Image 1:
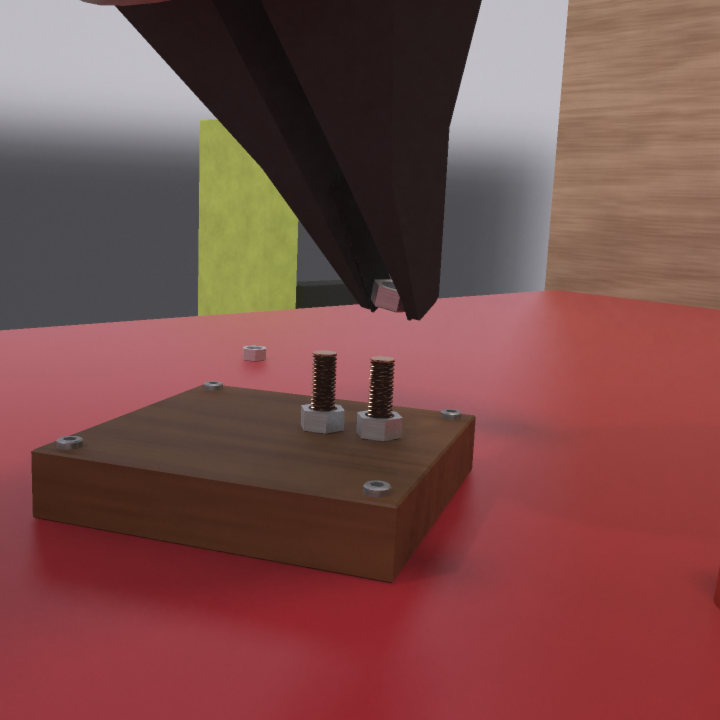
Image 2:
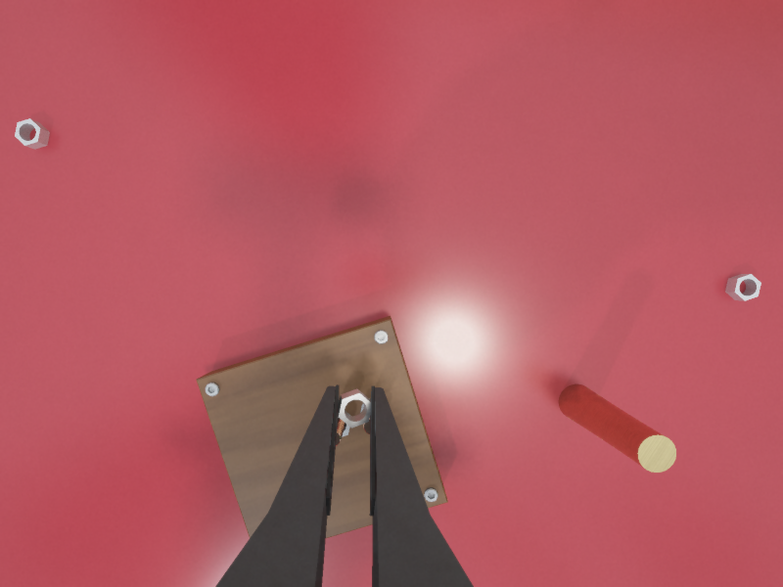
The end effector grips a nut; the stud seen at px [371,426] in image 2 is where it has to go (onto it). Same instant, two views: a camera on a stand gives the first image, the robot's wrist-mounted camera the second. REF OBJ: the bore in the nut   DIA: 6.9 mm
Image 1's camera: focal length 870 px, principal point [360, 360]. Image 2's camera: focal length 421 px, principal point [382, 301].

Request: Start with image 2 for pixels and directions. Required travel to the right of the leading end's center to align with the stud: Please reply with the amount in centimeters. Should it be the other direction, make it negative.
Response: 0.72

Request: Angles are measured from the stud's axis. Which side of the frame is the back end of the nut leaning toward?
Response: Right

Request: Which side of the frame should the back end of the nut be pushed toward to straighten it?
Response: Left

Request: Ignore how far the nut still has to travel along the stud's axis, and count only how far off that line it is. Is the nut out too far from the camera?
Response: No

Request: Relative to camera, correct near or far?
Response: Far
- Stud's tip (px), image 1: [382, 358]
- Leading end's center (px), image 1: [391, 305]
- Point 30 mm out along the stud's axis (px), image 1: [389, 227]
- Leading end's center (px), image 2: [353, 405]
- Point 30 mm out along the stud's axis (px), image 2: [367, 465]
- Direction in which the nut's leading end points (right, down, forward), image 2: [-0.21, -0.07, 0.98]
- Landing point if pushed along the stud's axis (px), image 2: [355, 395]
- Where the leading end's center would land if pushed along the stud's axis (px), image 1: [388, 349]

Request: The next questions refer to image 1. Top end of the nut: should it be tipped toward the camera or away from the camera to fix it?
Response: away

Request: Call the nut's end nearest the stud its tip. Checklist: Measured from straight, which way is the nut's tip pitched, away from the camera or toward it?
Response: The tip is pitched 8° away from the camera.
